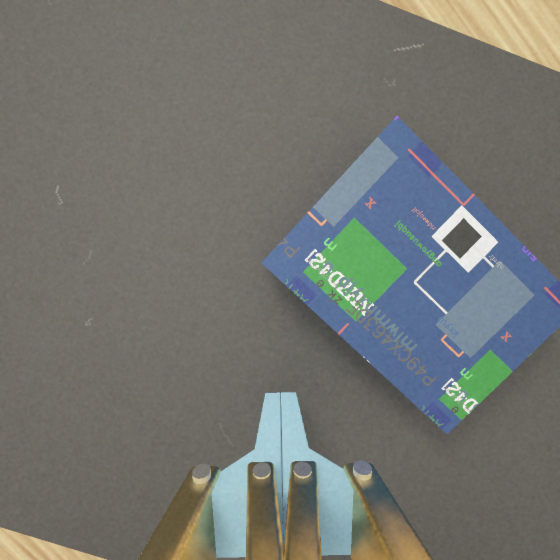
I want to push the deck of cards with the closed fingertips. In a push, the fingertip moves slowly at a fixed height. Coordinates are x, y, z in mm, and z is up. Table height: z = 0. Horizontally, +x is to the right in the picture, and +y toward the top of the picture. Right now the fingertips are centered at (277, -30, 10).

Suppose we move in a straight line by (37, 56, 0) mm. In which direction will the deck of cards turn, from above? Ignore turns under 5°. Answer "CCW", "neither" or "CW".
CW
